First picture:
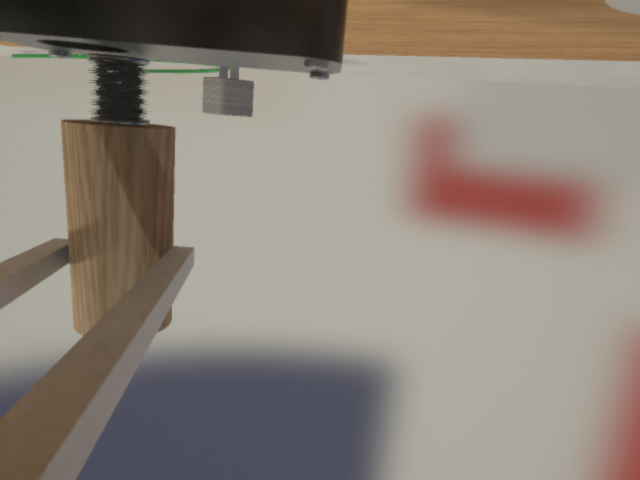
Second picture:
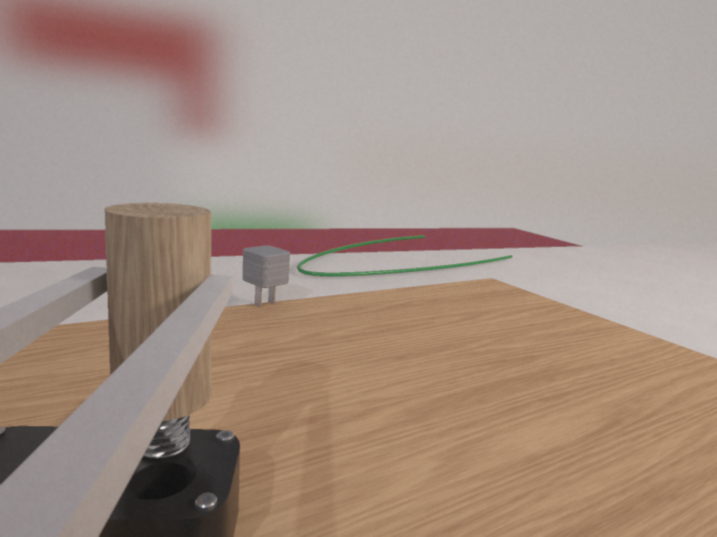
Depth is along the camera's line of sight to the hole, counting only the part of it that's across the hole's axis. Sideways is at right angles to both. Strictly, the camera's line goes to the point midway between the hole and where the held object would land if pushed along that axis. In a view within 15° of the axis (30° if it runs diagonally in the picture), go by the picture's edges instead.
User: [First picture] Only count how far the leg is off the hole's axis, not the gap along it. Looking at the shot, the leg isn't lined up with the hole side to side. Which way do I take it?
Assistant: Left
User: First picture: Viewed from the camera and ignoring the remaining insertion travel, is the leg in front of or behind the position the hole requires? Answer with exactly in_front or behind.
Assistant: behind
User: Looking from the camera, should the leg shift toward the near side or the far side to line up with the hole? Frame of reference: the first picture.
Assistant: Near side
